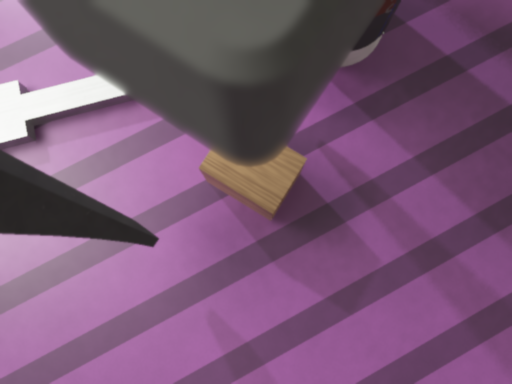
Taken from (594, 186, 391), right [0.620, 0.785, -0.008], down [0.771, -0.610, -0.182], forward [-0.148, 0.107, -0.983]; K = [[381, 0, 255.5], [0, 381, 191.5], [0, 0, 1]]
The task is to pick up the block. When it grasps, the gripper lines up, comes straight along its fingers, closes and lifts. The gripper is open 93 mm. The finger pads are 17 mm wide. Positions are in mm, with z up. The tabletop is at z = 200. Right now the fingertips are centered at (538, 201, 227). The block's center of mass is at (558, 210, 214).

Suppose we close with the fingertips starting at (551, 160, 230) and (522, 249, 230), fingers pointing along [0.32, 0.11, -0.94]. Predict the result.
The fingers miss it, and close on air.
